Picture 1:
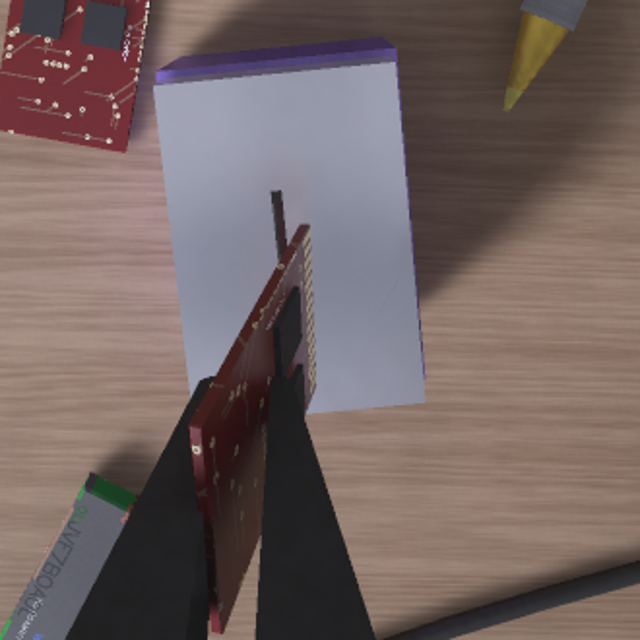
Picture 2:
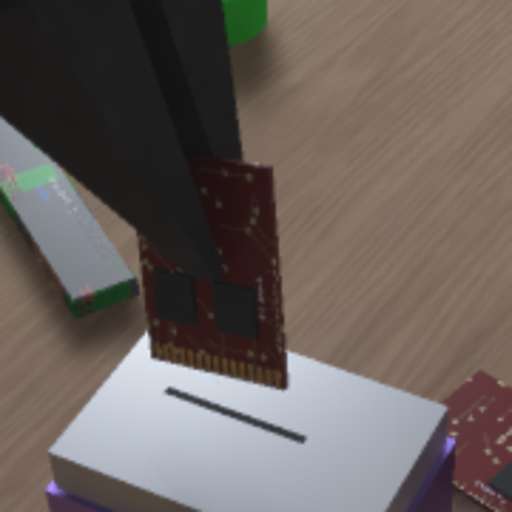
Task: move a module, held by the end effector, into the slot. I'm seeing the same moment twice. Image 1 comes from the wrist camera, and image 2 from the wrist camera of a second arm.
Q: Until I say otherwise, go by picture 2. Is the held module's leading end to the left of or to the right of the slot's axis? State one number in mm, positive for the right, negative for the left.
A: -2.4
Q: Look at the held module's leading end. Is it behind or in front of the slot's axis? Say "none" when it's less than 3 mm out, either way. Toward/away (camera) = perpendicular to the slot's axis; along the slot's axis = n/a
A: in front
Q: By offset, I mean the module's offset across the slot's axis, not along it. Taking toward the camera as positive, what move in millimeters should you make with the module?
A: -3.9 mm
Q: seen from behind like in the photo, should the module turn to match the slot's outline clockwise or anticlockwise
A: anticlockwise
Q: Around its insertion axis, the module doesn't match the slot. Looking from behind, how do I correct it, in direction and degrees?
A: Counter-clockwise by 5°
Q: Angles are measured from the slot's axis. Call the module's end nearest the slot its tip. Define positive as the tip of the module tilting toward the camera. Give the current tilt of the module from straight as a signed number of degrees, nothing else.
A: 20
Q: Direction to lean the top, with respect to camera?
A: Toward the camera.
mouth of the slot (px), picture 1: (284, 273)
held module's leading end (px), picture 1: (309, 306)
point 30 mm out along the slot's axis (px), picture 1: (278, 349)
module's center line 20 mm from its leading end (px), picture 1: (271, 391)
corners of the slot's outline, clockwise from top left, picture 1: (270, 191), (281, 190), (298, 353), (288, 354)
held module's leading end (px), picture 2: (218, 373)
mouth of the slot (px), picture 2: (234, 414)
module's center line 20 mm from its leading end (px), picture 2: (209, 276)
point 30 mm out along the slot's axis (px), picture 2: (225, 306)
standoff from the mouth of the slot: 16.3 mm
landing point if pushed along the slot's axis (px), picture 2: (224, 430)
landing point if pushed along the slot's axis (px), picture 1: (309, 270)
